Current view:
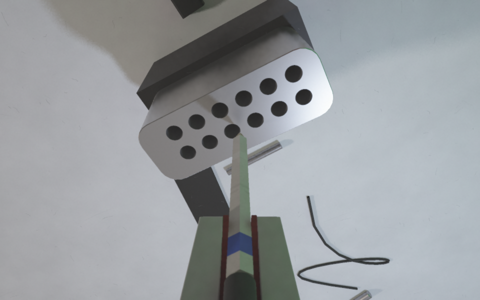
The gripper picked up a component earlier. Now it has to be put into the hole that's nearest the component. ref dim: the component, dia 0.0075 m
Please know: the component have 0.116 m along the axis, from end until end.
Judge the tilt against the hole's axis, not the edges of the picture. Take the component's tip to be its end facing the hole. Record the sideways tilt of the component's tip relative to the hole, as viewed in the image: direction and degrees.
Right, 2.4°
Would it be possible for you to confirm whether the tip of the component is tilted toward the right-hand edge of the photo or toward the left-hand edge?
It is tilted toward the right-hand edge.
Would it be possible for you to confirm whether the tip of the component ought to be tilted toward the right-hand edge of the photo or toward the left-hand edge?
It ought to be tilted toward the left-hand edge.
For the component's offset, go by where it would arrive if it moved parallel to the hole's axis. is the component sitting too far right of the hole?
yes
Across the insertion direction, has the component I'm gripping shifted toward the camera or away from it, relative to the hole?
It has shifted toward the camera.
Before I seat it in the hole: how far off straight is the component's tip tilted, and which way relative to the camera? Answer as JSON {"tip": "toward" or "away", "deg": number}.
{"tip": "away", "deg": 8.6}
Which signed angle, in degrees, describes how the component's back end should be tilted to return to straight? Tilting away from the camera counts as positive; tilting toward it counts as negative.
+8.6°
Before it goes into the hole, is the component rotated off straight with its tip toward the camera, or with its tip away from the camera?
It's rotated with its tip away from the camera.
